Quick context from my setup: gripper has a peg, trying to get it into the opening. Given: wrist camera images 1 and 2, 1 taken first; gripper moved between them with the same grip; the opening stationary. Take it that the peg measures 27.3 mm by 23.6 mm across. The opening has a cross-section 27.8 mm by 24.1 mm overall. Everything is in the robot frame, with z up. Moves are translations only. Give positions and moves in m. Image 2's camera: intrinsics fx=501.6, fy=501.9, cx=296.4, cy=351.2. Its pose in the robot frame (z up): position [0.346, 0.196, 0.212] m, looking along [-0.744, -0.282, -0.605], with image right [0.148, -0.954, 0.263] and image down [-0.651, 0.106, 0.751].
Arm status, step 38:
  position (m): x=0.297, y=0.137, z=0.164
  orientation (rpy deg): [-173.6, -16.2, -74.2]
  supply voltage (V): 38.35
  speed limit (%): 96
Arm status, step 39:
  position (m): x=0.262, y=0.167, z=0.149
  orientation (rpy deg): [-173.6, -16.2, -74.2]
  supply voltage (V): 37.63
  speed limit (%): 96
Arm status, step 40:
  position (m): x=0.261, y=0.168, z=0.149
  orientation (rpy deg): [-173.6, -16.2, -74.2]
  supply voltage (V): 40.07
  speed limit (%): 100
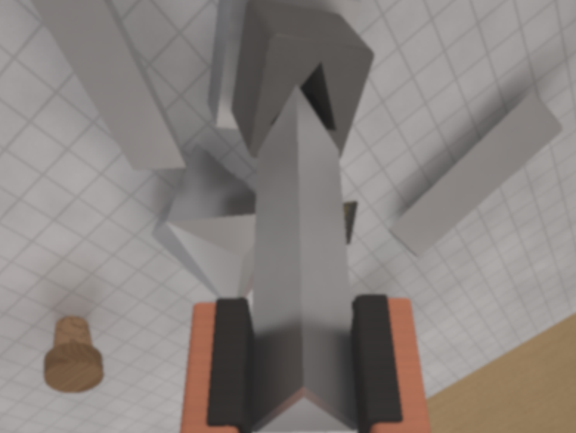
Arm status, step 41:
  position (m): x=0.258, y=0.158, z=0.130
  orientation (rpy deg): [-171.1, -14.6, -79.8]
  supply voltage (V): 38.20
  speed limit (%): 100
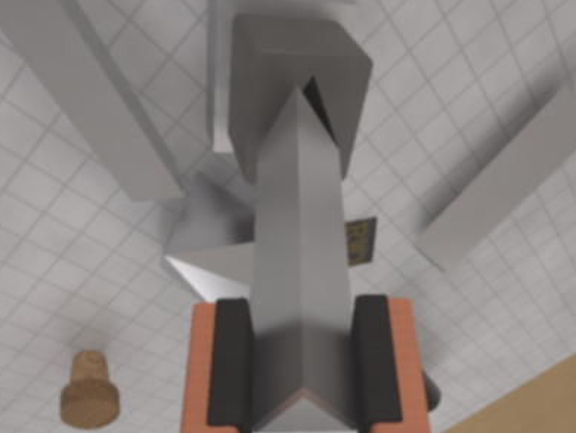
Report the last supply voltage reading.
38.20 V
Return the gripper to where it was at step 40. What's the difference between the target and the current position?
x=0.003, y=0.010, z=0.019
